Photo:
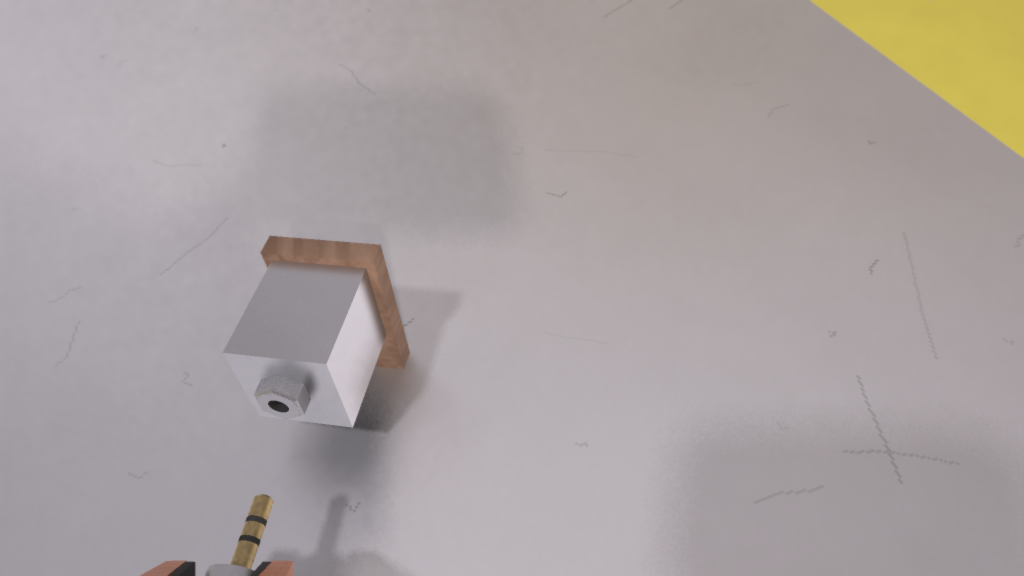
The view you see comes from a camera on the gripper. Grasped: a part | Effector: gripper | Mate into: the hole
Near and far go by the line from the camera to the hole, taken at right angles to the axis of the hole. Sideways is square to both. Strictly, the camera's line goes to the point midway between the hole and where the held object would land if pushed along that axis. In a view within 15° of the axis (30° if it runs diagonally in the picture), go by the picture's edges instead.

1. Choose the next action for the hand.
Tilt the part's back end 3.5 degrees left and 2.1 degrees farther from the camera, pivoting on its tip. Shift the part 4.2 mm left and 1.1 mm closer to the camera. Then guide it straight in.

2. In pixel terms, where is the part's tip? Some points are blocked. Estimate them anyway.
(264, 497)

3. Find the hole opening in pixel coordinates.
(278, 406)

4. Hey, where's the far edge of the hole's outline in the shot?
(276, 410)

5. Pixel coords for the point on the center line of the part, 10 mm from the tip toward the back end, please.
(245, 552)

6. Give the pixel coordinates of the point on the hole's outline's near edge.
(280, 401)

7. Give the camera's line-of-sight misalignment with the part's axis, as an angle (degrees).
67.2 degrees

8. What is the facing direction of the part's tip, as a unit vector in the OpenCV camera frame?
[0.10, -0.74, 0.66]

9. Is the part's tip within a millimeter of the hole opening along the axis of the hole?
No

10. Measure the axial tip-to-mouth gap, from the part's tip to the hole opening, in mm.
16.8 mm

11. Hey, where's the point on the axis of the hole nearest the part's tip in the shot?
(242, 487)

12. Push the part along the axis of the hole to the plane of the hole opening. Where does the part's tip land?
(298, 416)
